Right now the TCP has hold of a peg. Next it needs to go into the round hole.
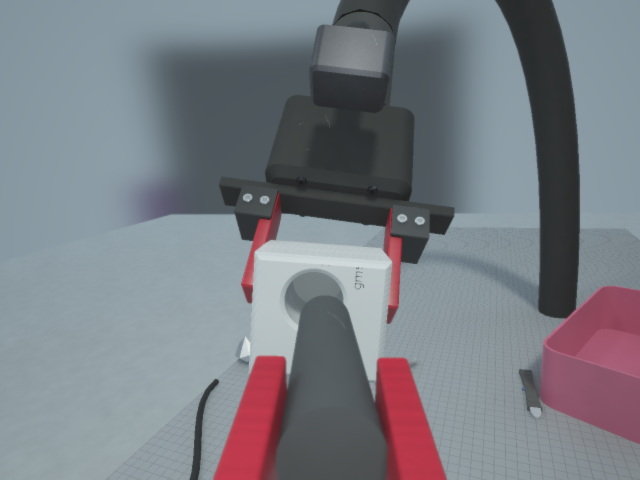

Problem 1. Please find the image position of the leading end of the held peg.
[324, 320]
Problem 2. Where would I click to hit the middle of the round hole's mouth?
[313, 302]
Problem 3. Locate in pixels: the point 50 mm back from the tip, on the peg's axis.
[328, 382]
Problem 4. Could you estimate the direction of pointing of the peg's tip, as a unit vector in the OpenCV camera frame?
[-0.02, -0.09, 1.00]
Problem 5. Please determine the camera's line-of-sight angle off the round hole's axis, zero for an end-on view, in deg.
16°
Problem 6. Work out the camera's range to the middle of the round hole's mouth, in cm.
15.2 cm
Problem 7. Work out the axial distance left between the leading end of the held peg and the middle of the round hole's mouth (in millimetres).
11 mm
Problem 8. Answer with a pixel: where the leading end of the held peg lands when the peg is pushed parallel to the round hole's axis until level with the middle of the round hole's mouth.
[325, 310]
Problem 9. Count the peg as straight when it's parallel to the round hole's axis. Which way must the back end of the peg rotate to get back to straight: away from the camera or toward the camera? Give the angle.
Away from the camera, 2°
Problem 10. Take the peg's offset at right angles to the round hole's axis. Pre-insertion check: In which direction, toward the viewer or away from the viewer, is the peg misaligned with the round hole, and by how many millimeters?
Away from the viewer, 3 mm
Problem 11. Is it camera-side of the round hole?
No.
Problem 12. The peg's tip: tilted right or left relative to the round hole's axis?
Left
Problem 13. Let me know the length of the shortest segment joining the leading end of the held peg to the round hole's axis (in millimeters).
5 mm
